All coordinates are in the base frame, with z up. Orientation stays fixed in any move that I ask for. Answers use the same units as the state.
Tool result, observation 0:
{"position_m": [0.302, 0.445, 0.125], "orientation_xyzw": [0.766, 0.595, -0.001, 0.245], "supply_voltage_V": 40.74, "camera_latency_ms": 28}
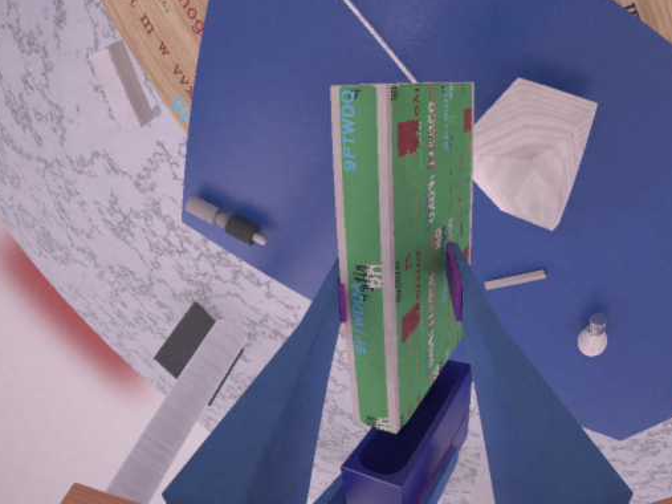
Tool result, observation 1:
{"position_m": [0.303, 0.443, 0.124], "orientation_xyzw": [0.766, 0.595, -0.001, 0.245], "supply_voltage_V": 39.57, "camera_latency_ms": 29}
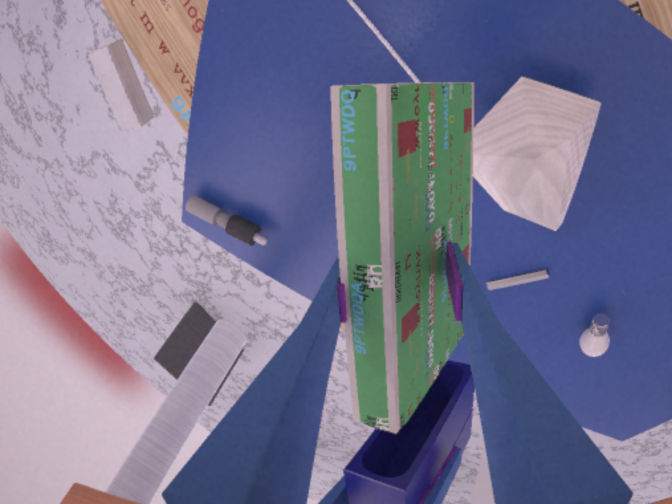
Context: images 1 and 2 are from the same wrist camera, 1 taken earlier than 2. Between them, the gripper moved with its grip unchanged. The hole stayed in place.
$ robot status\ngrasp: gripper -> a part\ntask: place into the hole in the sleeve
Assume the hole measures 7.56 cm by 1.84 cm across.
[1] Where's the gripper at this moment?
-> [0.303, 0.443, 0.124]
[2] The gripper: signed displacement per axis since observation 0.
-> [0.001, -0.002, -0.001]
